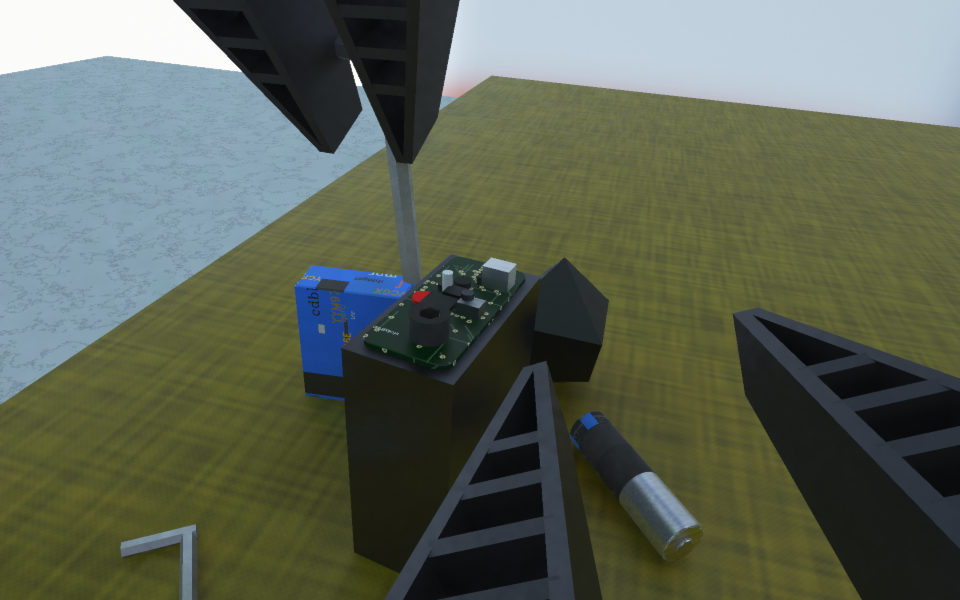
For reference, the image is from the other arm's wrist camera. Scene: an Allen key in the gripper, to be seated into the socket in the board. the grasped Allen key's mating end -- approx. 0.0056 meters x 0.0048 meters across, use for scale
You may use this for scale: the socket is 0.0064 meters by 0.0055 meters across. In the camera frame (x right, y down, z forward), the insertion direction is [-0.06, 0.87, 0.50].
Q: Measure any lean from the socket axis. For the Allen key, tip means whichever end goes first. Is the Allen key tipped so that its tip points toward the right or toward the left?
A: Its tip points toward the right.
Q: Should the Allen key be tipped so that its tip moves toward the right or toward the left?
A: Its tip should move toward the left.
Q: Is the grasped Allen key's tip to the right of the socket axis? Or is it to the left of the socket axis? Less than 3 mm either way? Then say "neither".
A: Left
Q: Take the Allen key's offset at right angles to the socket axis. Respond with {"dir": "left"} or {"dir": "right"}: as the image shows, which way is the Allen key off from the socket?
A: {"dir": "left"}
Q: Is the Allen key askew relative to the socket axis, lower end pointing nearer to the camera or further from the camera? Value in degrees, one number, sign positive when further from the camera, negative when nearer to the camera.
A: 7
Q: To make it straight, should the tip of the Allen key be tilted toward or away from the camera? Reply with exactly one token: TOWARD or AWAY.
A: TOWARD
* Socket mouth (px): [429, 312]
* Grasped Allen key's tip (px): [412, 279]
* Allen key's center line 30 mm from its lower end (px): [401, 181]
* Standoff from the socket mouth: 11 mm
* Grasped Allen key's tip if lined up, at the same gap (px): [430, 280]
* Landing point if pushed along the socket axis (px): [412, 312]
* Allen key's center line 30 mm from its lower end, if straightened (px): [413, 175]
